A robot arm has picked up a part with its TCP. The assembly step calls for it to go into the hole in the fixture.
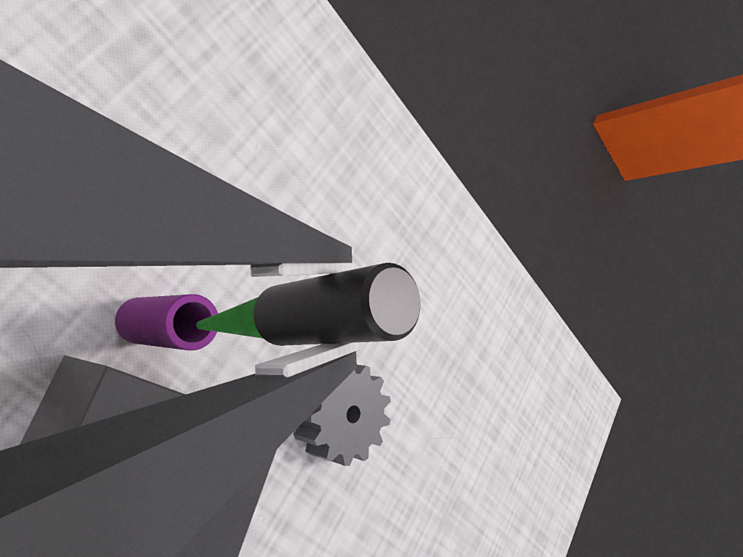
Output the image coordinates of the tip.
[200, 325]
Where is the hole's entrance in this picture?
[193, 322]
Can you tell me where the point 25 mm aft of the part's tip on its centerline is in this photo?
[241, 320]
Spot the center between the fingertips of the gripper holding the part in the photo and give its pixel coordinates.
[343, 306]
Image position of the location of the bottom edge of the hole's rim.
[191, 342]
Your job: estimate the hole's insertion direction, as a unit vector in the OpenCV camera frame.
[-0.63, 0.04, 0.77]
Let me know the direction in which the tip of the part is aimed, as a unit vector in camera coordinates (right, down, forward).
[-0.62, 0.11, 0.77]
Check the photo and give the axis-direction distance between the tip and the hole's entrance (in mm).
14
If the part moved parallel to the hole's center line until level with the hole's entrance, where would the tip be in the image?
[181, 324]
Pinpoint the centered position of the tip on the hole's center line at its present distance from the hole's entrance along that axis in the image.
[212, 322]
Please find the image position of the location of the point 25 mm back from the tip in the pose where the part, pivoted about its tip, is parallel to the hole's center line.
[242, 326]
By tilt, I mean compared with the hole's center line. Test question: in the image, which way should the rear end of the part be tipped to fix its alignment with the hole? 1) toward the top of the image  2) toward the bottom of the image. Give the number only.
2
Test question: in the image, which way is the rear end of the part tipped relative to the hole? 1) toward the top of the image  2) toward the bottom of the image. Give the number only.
1
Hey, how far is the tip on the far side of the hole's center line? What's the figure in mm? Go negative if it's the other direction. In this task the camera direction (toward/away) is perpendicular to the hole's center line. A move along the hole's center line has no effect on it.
-4
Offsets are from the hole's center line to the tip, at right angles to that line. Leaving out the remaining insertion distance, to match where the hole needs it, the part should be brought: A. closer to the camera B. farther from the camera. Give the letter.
B
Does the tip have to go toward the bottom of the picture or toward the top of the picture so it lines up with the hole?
up
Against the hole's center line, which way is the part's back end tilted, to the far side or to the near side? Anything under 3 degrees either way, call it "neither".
neither
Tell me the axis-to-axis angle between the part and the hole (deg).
4
